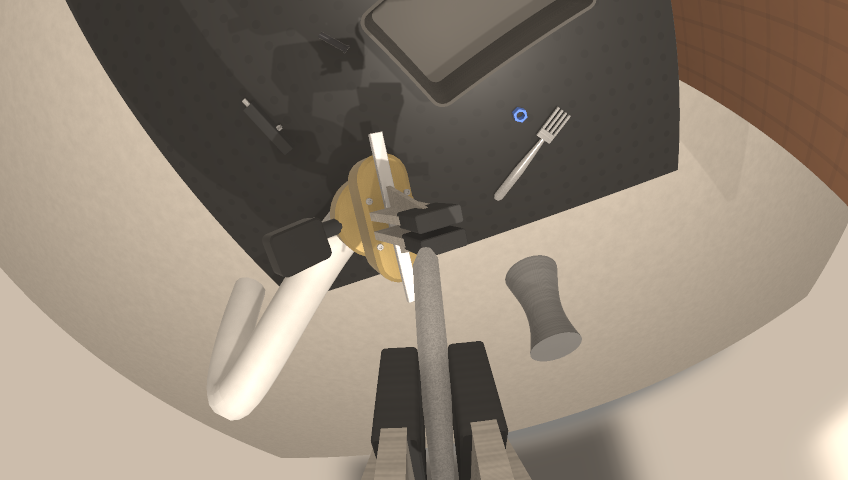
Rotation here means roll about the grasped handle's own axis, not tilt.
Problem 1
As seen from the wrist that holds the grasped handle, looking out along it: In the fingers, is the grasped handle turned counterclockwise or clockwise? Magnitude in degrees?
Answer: Clockwise, 19°

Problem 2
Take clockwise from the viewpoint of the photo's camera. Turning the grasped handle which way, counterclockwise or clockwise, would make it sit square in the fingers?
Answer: Counterclockwise

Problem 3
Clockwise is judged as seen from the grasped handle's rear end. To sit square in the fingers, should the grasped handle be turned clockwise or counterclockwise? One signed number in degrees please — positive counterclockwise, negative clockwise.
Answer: 19

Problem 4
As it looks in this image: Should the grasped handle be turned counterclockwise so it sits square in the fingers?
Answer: Yes
